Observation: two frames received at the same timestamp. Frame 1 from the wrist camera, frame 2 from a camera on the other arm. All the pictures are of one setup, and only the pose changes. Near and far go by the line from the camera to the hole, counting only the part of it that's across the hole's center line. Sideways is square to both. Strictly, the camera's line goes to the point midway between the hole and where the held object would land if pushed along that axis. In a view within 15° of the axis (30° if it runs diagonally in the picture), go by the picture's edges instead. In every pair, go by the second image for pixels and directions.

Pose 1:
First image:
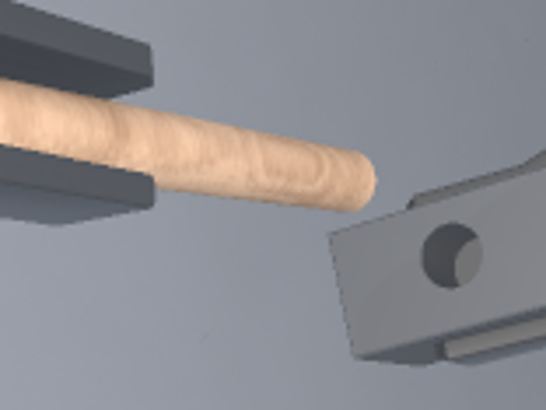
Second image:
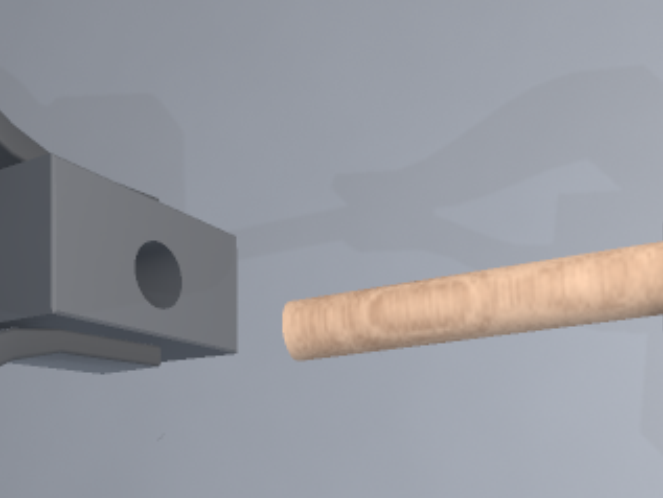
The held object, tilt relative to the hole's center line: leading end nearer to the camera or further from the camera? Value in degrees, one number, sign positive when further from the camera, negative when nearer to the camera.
-9
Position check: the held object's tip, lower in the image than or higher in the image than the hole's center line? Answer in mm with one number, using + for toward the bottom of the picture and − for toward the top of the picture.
10
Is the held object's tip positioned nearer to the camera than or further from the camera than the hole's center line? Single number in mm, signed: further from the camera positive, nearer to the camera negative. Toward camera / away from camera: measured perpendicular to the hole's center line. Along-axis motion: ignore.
2
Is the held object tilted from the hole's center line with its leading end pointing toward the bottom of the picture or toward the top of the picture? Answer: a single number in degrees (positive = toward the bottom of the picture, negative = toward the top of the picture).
1
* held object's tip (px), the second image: (294, 331)

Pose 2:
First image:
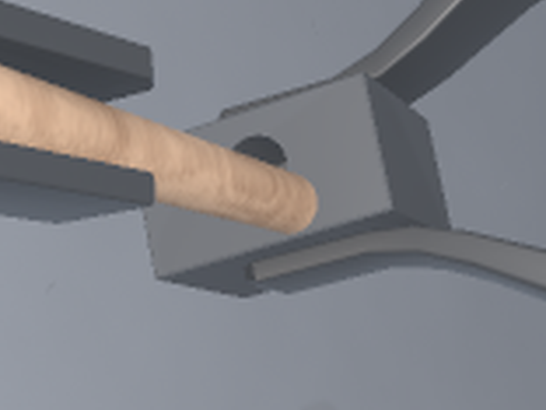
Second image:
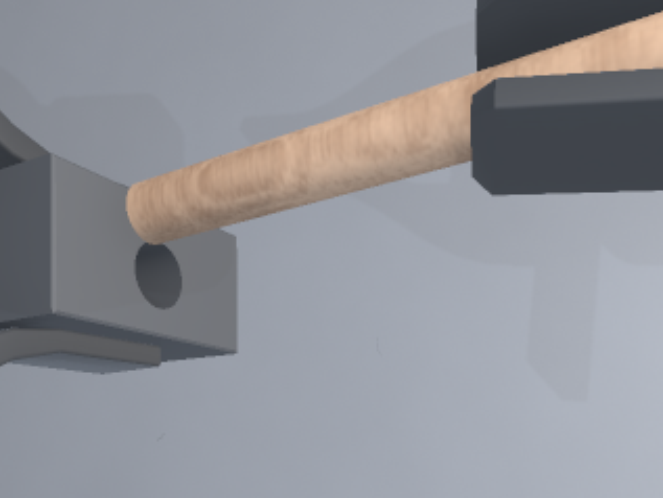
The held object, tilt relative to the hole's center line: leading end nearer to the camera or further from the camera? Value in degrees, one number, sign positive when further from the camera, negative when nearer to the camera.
-1
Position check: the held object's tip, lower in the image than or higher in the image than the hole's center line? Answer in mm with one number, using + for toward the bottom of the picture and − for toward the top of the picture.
-8
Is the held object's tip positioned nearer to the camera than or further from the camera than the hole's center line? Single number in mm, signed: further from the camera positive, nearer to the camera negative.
-2
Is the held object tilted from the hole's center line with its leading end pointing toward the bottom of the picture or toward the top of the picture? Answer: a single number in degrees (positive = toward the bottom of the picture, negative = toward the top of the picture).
2
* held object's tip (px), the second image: (148, 213)

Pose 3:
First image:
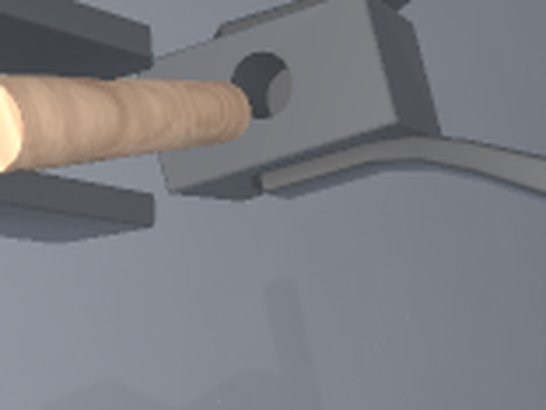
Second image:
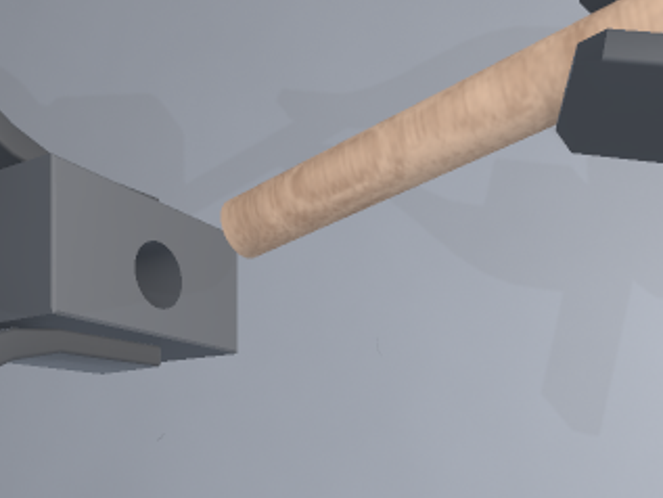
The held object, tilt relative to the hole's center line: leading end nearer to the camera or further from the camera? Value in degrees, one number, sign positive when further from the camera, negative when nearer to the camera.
1
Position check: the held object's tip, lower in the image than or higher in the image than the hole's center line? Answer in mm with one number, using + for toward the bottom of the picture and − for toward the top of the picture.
-4
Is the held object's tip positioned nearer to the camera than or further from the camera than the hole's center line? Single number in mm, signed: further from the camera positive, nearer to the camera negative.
3
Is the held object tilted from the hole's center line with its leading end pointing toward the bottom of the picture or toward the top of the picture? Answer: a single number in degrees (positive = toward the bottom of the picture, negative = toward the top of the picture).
10
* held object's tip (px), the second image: (241, 229)

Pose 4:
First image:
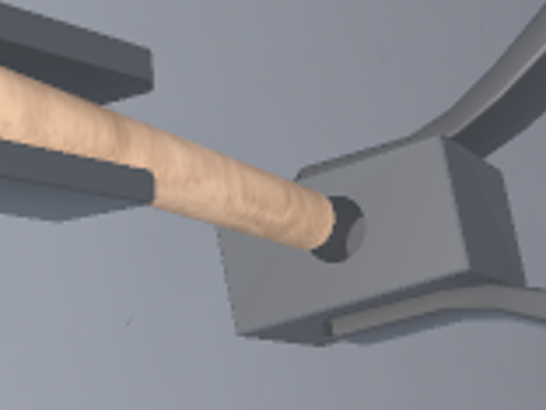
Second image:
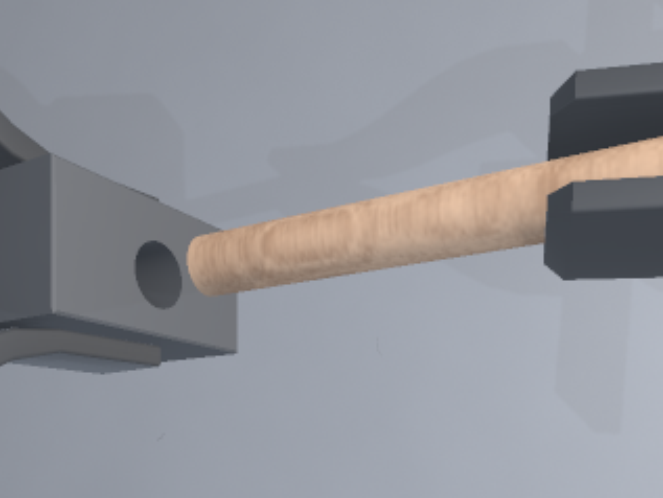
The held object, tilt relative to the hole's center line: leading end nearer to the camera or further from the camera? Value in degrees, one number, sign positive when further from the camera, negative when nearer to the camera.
0
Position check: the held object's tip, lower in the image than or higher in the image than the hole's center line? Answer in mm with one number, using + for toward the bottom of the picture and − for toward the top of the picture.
0
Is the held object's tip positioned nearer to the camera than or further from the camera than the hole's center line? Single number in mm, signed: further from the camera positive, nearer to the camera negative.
0
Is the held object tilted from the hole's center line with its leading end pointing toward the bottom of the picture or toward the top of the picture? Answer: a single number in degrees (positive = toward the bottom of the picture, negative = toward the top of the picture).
0
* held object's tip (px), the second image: (207, 266)

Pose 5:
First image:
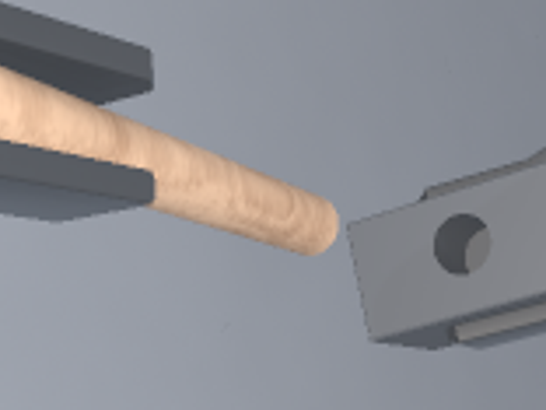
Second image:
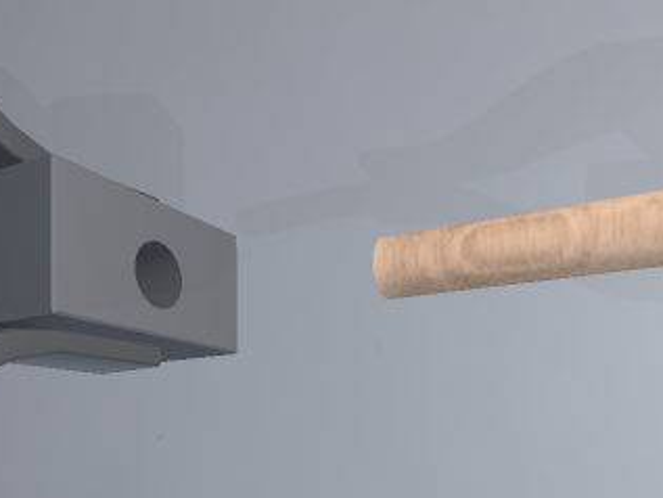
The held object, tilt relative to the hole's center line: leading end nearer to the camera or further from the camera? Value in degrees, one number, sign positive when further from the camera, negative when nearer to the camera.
0
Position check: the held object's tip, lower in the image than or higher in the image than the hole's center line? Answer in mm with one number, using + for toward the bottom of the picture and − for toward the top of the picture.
4
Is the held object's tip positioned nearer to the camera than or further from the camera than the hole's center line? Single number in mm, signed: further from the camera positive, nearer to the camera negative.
9
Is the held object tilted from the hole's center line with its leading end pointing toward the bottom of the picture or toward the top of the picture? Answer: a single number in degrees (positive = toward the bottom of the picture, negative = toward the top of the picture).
-1
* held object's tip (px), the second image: (386, 268)
